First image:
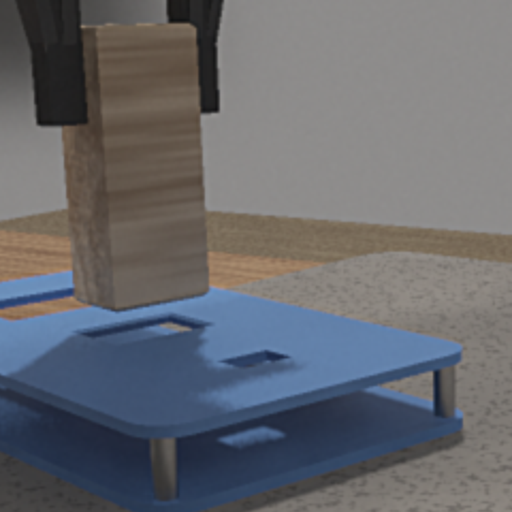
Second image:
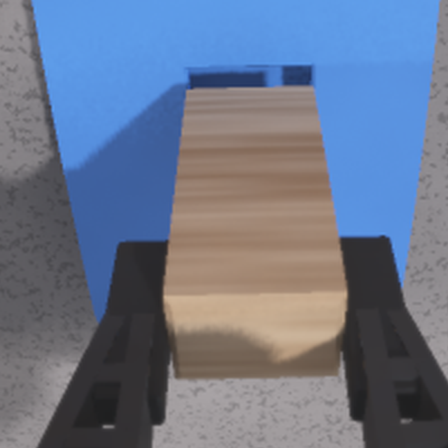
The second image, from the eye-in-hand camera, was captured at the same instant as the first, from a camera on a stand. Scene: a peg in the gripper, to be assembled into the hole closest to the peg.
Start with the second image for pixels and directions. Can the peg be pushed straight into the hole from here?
Yes. It's lined up and straight, so guide it straight in.
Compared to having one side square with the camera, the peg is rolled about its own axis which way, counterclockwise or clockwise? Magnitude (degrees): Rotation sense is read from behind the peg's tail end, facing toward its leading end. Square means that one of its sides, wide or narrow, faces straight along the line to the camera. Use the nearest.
0 deg
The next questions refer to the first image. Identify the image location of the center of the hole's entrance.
(144, 327)
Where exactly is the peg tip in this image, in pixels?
(142, 299)
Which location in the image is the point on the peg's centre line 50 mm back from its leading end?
(129, 89)
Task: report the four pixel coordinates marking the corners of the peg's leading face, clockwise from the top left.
(81, 303), (166, 287), (203, 296), (117, 312)
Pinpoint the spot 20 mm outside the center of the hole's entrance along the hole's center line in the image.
(138, 246)
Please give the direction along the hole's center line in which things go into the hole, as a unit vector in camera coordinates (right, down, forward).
[0.02, 0.97, 0.22]
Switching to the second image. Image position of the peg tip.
(251, 122)
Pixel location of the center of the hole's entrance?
(250, 106)
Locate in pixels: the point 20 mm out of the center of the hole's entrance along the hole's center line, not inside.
(251, 154)
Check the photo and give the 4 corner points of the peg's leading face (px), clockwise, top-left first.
(192, 91), (307, 88), (305, 152), (197, 154)
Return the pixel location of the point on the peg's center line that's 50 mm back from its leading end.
(254, 277)
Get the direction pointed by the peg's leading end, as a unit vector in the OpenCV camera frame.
[0.01, -0.68, 0.73]
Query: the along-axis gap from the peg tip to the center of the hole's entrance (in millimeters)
7.0 mm
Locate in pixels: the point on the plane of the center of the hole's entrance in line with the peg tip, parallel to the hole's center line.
(250, 106)
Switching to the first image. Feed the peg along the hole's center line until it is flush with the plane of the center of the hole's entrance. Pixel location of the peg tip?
(144, 327)
